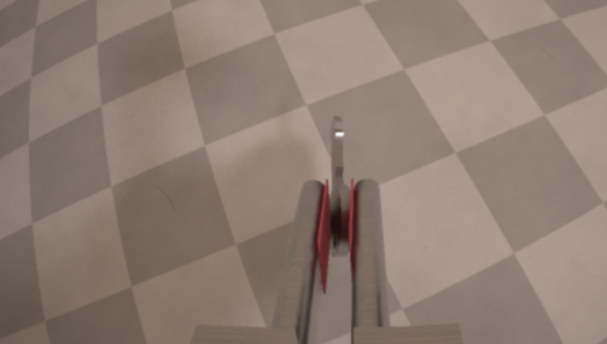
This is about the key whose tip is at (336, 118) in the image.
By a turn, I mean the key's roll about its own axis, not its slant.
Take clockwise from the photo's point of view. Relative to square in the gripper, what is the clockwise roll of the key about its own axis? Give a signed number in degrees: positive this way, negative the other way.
15
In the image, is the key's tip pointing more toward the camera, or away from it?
away
